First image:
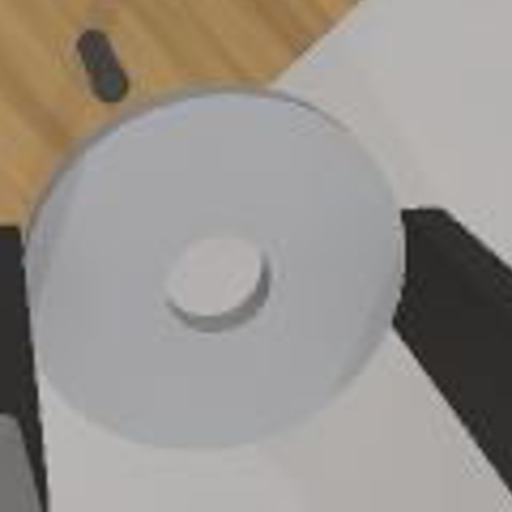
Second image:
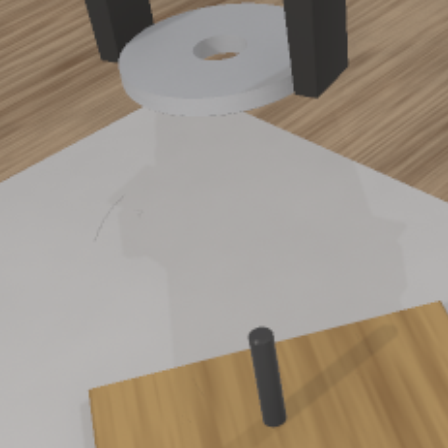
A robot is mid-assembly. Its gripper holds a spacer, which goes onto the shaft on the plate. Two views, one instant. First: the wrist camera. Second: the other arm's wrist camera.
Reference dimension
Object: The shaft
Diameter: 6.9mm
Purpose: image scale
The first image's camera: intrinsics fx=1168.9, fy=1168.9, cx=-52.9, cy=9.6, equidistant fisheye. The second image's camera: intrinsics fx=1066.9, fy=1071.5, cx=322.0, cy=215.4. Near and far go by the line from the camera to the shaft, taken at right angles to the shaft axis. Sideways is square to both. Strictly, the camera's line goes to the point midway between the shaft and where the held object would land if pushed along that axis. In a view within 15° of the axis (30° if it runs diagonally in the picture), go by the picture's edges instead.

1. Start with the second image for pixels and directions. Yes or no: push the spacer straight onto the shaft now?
Yes. It's lined up and straight, so push it straight on.

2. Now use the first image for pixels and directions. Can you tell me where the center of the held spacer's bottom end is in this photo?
(211, 269)

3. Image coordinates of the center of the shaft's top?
(111, 86)

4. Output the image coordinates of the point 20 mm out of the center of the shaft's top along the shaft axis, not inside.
(126, 118)

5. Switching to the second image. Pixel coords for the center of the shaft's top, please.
(260, 333)

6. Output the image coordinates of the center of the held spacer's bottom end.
(223, 65)

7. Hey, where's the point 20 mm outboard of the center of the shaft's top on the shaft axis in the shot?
(250, 275)

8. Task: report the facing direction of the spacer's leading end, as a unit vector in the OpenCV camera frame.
[0.10, 0.81, 0.58]

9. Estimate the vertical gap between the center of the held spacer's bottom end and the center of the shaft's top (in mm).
81.1 mm

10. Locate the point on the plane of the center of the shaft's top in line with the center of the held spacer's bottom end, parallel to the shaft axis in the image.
(267, 335)

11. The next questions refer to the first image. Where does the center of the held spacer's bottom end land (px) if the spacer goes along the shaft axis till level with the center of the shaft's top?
(123, 86)

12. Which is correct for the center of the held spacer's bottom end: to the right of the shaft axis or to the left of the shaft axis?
Right

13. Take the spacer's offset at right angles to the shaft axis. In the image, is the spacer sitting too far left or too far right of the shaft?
Right
